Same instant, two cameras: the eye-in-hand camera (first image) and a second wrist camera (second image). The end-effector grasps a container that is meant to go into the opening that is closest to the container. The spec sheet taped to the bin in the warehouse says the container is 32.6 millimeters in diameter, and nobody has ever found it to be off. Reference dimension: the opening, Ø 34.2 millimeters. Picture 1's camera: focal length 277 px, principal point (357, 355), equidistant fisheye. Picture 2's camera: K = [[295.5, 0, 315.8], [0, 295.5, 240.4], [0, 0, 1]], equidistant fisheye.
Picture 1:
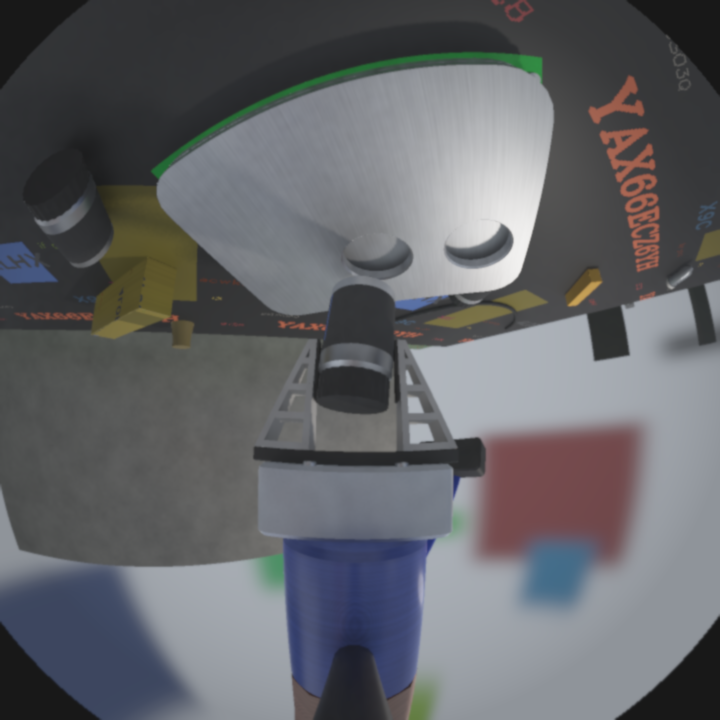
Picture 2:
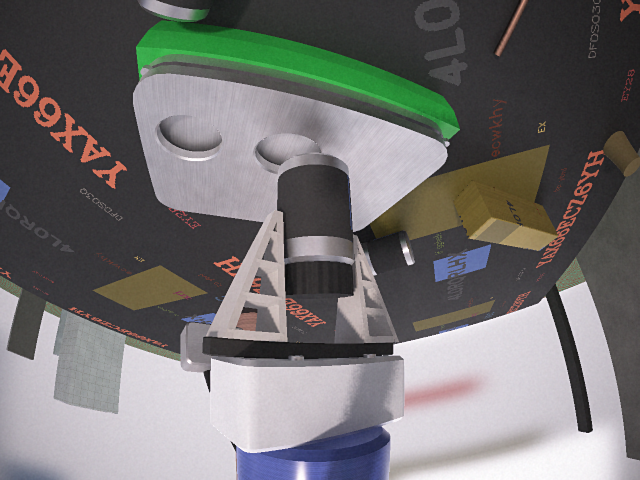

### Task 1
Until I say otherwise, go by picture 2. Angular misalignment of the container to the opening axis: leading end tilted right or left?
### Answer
left

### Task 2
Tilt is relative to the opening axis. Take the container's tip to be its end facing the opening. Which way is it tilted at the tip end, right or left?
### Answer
left

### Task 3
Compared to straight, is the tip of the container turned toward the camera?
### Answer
Yes

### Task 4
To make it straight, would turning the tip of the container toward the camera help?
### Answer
No

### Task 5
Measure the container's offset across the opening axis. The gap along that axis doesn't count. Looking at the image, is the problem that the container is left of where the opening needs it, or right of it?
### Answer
It's right of it.

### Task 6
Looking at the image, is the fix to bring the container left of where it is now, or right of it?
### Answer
The fix is to bring it left.

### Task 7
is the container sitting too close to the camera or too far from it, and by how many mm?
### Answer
too close to the camera, 7.8 mm

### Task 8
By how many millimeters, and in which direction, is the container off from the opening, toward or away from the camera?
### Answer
7.8 mm toward the camera

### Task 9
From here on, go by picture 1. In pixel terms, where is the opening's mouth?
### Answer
(377, 259)

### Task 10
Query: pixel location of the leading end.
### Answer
(363, 293)

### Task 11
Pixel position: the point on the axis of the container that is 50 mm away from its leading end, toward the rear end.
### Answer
(353, 387)

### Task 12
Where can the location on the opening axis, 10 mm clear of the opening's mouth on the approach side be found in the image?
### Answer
(377, 274)

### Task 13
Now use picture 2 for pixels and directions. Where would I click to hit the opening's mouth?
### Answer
(288, 156)

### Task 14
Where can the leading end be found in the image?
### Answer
(313, 168)

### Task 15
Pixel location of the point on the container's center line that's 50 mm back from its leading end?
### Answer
(315, 276)

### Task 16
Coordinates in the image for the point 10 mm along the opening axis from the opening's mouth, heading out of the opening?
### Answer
(287, 172)

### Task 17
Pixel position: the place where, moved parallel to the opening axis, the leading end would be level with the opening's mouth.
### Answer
(313, 148)

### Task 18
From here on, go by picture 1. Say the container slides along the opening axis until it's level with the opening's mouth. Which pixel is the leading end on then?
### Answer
(363, 275)

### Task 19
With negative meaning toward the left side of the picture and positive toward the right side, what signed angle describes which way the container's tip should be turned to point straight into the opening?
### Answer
-4.8°

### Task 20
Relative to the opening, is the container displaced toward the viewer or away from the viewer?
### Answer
Away from the viewer

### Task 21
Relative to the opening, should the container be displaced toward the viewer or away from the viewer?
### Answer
Toward the viewer
